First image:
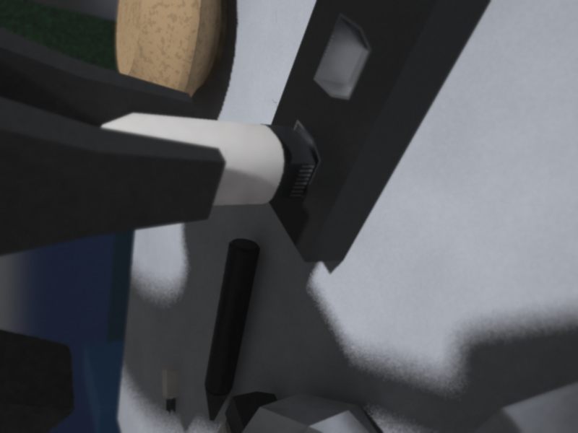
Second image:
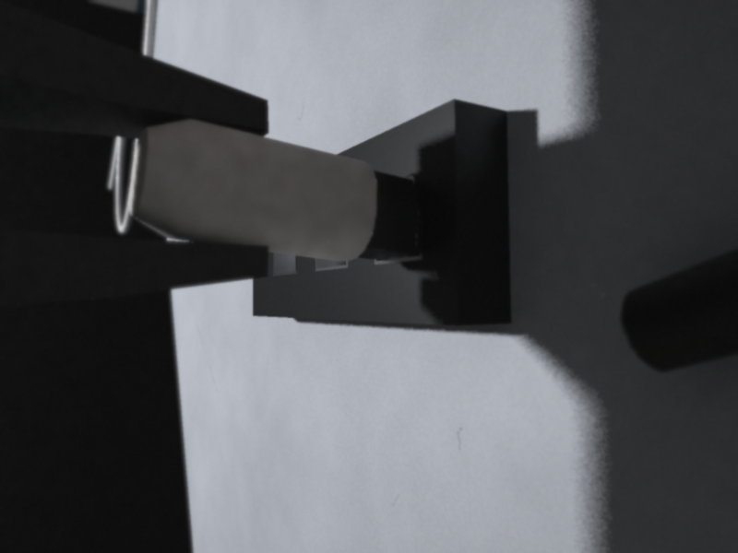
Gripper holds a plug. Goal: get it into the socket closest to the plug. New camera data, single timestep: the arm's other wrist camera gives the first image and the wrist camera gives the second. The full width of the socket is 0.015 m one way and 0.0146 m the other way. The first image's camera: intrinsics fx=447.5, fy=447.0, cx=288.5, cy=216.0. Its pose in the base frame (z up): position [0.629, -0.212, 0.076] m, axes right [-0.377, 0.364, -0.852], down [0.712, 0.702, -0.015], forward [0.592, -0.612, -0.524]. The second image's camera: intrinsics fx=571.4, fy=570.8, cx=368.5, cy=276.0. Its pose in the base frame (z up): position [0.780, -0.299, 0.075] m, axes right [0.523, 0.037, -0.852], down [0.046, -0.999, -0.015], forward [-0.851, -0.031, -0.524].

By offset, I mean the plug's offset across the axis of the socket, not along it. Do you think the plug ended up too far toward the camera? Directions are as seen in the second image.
Yes
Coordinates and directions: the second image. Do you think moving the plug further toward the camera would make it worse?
Yes
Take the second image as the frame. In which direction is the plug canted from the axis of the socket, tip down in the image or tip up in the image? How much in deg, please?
down, 5 deg
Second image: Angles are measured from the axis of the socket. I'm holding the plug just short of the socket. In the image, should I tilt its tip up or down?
Up
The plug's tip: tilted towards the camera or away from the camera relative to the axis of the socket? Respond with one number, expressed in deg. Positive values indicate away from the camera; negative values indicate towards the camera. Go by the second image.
-1
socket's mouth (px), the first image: (299, 162)
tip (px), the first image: (295, 165)
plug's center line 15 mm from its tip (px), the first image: (245, 163)
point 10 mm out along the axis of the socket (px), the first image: (265, 159)
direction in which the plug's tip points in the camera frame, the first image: [0.81, -0.04, 0.58]
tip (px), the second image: (396, 220)
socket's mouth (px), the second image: (396, 221)
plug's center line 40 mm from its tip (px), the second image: (186, 181)
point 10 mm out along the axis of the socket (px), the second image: (352, 218)
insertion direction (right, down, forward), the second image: [0.85, 0.01, 0.52]
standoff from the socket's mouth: 0.8 mm
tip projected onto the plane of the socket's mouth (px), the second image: (399, 221)
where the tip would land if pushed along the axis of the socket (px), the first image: (297, 165)
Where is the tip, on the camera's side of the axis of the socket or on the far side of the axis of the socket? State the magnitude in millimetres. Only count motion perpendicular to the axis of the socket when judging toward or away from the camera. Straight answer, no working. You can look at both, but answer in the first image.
far side, 0.5 mm
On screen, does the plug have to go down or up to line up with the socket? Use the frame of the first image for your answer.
Up
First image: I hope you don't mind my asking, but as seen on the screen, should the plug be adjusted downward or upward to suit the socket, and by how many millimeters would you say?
Upward, 0.8 mm
